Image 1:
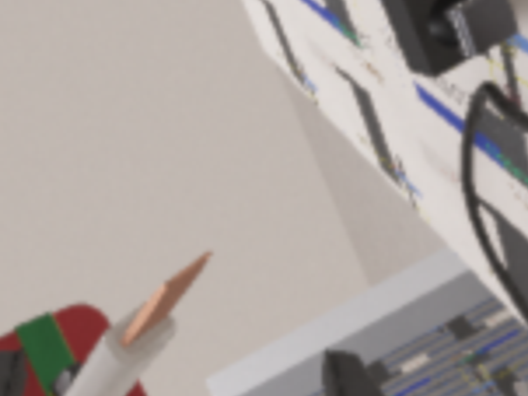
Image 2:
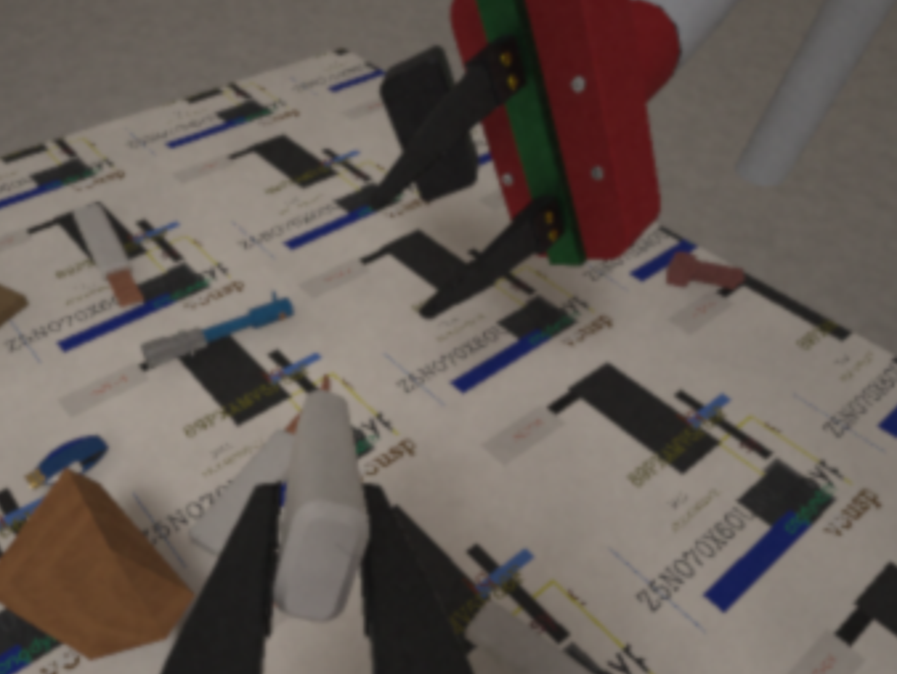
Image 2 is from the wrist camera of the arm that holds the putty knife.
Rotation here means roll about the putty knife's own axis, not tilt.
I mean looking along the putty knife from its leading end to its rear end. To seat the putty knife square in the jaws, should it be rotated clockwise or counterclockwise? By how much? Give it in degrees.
Clockwise, 15 degrees
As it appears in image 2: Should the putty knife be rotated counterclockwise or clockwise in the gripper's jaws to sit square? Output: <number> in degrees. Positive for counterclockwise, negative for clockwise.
15
